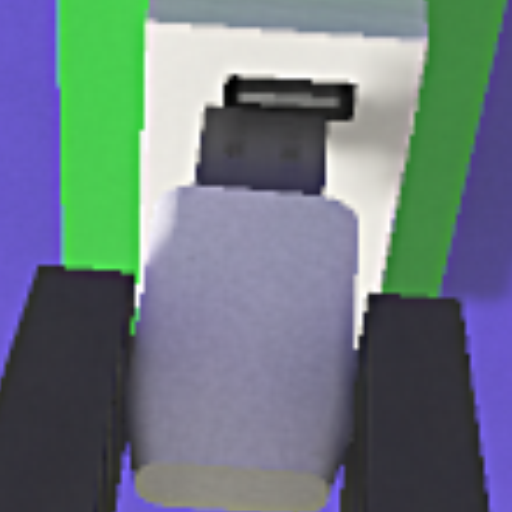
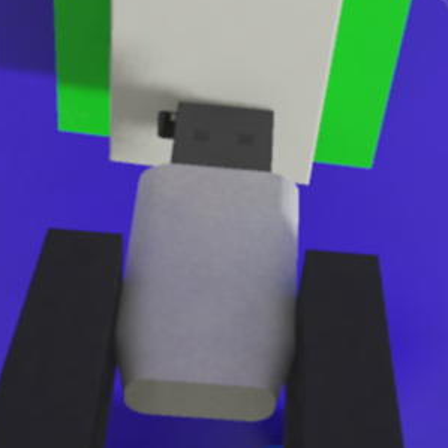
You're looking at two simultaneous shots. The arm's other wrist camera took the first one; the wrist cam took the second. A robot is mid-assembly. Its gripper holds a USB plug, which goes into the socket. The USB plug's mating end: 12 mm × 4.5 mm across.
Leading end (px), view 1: (264, 125)
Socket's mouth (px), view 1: (289, 99)
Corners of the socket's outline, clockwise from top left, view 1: (225, 74), (358, 83), (352, 122), (222, 114)
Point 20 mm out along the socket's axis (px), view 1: (288, 256)
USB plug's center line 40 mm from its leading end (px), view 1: (232, 488)
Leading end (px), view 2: (225, 117)
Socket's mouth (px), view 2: (207, 130)
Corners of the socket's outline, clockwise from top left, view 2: (158, 109), (258, 122), (255, 150), (156, 138)
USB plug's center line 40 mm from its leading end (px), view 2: (200, 399)
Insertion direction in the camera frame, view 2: [0.05, -0.67, 0.74]
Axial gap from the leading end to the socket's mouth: 0.4 mm
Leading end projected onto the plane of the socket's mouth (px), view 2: (225, 114)
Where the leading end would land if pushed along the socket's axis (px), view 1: (265, 121)

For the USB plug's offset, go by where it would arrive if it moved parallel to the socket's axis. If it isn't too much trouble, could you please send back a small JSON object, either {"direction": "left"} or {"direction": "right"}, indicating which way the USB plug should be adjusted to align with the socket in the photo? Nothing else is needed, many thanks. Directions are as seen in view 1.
{"direction": "right"}

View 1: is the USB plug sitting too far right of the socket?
no

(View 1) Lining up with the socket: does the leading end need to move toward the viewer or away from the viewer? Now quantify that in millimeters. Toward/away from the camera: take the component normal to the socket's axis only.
Toward, 3.1 mm

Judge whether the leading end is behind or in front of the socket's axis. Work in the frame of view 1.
Behind

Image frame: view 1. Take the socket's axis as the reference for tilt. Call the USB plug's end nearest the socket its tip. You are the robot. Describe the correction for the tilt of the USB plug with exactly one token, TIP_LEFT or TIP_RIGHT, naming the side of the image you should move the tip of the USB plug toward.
TIP_LEFT

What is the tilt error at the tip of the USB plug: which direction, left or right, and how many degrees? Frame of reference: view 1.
Right, 3°

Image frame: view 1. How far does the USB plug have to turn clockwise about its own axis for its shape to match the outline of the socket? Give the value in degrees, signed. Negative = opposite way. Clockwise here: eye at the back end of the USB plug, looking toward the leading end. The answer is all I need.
0

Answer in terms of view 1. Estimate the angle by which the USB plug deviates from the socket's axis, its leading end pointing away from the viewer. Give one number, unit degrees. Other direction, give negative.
-1

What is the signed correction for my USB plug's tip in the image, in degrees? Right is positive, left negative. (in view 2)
3°

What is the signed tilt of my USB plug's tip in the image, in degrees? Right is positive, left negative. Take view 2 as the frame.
-3°
